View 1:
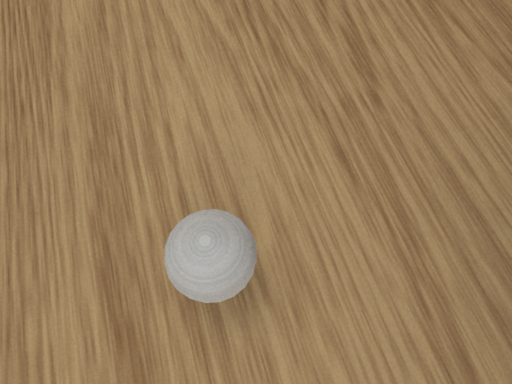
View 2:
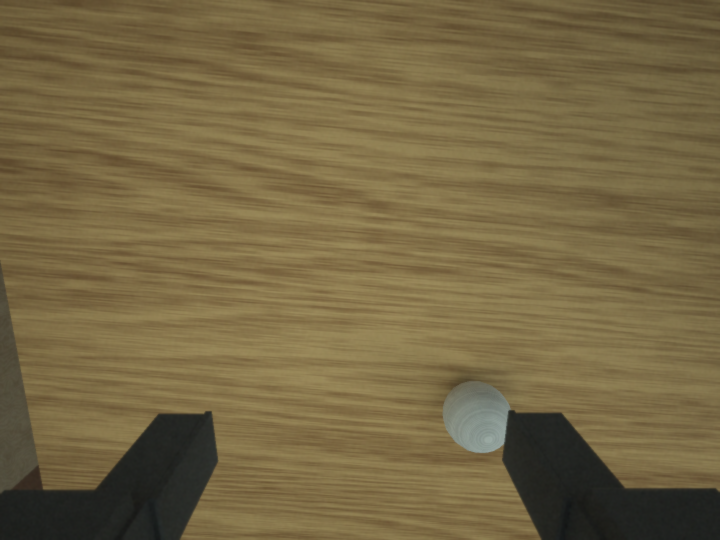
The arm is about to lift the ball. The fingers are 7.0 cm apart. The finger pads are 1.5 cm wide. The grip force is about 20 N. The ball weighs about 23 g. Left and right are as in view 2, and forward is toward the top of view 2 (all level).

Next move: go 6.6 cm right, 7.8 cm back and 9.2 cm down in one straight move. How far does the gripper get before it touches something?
All the way
